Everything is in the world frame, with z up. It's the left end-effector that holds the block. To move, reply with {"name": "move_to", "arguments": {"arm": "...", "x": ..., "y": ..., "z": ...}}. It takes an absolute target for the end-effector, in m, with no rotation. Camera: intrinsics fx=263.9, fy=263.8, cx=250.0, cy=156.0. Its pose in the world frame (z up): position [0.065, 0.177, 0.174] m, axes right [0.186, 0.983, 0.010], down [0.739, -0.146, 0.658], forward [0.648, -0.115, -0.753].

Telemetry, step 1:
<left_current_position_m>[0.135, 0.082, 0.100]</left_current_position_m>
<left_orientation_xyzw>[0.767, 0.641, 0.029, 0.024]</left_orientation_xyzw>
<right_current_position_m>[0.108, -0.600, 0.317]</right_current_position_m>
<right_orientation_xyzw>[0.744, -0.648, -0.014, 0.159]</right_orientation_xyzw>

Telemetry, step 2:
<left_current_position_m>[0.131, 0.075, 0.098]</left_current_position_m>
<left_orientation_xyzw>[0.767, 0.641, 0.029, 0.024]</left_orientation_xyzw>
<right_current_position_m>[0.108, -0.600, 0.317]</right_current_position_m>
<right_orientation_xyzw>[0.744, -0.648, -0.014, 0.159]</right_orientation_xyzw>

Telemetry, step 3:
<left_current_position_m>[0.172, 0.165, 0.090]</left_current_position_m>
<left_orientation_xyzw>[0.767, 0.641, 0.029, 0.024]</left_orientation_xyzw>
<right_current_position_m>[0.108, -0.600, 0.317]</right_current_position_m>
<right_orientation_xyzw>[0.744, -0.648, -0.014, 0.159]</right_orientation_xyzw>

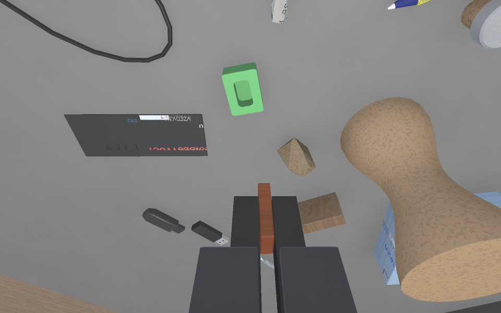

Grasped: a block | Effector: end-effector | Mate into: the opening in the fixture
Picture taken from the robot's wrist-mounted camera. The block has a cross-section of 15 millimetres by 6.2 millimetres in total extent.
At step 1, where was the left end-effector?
[0.135, 0.082, 0.100]
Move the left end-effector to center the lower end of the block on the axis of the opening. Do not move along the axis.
{"name": "move_to", "arguments": {"arm": "left", "x": 0.148, "y": 0.158, "z": 0.090}}
